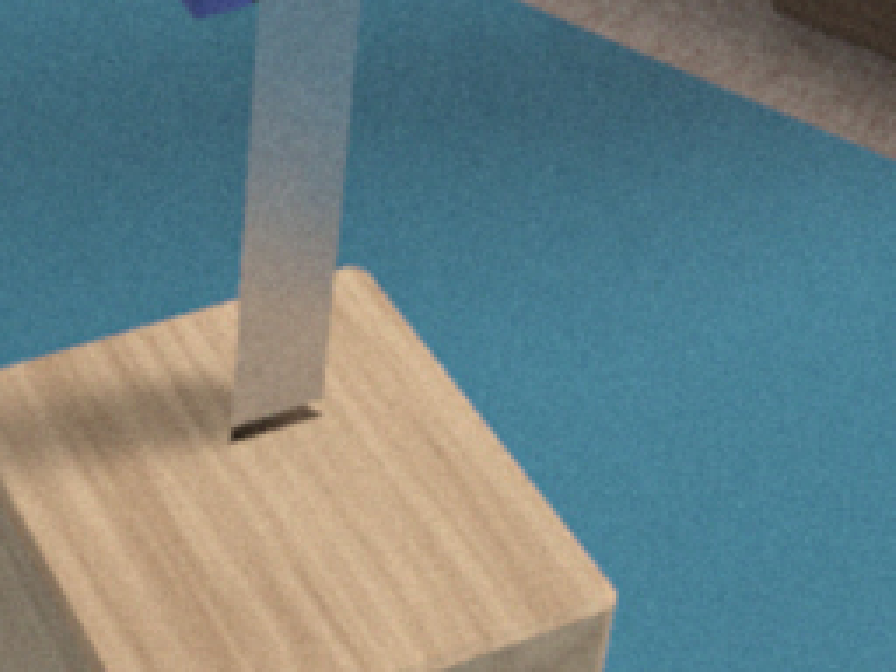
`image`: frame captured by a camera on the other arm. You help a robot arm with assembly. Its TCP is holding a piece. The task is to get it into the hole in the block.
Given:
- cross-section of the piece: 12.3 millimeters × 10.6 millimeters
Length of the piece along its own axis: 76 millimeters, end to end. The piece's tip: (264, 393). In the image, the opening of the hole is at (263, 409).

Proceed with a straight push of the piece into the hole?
Yes. It's lined up and straight, so guide it straight in.
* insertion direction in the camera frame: [-0.02, 0.82, 0.57]
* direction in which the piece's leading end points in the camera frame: [-0.02, 0.83, 0.56]
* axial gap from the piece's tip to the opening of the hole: 3 mm
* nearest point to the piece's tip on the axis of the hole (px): (264, 394)
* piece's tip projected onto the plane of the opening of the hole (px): (263, 408)
